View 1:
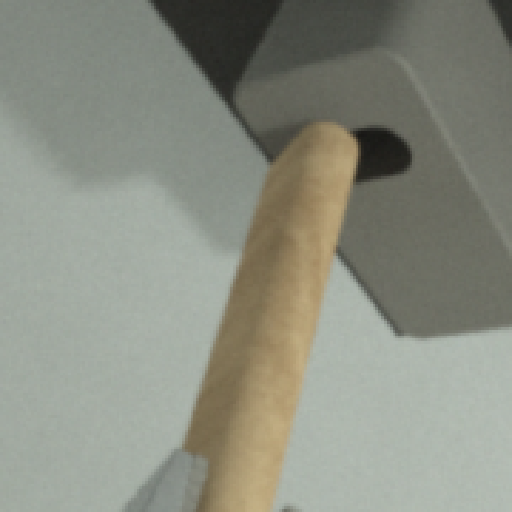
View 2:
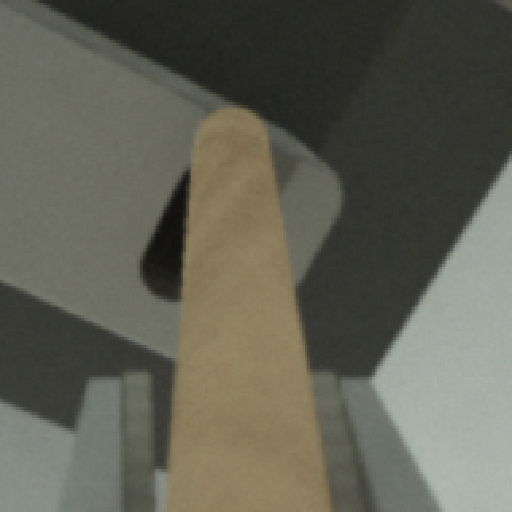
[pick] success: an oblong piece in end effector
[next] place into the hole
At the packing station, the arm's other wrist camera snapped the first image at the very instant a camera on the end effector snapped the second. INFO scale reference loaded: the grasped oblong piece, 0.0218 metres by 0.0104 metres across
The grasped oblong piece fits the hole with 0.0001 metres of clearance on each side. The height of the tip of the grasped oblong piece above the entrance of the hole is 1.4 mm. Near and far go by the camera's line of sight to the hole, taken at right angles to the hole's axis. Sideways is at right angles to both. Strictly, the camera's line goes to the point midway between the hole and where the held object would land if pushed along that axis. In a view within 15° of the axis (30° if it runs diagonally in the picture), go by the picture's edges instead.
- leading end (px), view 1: x=311, y=164
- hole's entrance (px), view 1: x=355, y=157
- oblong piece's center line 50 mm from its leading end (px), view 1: x=251, y=383
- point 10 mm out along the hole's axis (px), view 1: x=339, y=195
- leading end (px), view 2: x=228, y=187
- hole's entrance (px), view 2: x=192, y=232
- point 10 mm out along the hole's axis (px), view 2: x=198, y=248
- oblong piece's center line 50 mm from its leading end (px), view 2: x=232, y=322
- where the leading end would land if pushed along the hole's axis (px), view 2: x=227, y=185
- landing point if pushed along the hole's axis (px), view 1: x=314, y=159
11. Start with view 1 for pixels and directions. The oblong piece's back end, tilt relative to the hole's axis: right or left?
right
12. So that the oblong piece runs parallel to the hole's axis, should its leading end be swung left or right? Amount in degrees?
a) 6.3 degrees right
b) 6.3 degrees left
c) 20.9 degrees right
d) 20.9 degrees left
a
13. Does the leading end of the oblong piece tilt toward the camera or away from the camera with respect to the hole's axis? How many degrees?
away, 3.9 degrees
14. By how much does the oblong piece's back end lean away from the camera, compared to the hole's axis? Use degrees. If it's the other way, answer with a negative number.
-3.9
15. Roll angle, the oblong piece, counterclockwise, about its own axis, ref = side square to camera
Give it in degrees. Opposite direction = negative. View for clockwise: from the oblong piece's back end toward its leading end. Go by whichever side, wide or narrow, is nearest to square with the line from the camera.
-19.7
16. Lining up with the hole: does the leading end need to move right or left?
right
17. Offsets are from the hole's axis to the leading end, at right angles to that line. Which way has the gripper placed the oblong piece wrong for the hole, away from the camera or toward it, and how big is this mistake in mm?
Away from the camera, 5.4 mm.
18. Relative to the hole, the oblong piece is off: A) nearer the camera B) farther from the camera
B
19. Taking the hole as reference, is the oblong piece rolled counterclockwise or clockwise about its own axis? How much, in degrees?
counterclockwise, 25.4 degrees
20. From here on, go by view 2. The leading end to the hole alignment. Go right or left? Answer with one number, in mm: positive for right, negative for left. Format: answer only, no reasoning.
-4.8
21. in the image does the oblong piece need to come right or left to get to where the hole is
left
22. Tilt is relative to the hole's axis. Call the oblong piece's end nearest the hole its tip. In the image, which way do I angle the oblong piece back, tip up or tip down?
Tip down
